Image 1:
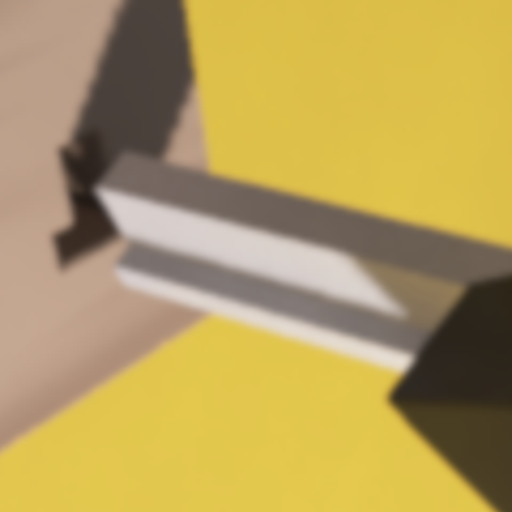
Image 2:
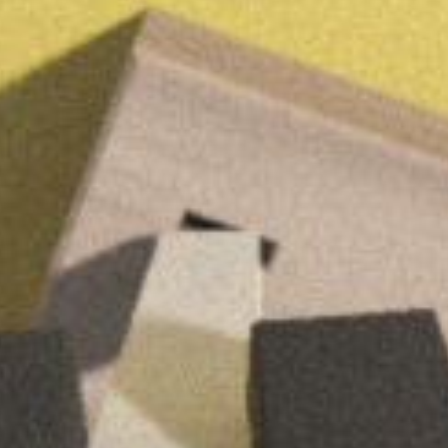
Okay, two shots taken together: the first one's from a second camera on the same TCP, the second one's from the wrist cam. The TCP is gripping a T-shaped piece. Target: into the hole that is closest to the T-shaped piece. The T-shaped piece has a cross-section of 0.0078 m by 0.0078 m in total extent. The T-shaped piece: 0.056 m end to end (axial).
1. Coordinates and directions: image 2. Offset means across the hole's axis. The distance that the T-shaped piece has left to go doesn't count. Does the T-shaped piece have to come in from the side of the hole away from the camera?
No

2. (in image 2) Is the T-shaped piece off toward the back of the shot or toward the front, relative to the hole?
Toward the front

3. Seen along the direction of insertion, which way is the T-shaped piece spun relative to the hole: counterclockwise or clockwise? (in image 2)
It's spun counterclockwise.

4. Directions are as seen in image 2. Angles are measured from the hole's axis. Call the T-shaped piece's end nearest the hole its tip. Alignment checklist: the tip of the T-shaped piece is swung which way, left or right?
right

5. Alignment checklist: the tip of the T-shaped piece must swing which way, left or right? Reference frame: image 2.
left

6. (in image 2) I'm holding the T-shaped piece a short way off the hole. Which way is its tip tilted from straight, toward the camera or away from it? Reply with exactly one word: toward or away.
away

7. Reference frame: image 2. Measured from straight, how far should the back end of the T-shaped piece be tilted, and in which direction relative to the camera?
2°, away from the camera

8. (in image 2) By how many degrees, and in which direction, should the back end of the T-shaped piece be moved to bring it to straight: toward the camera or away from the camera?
2°, away from the camera
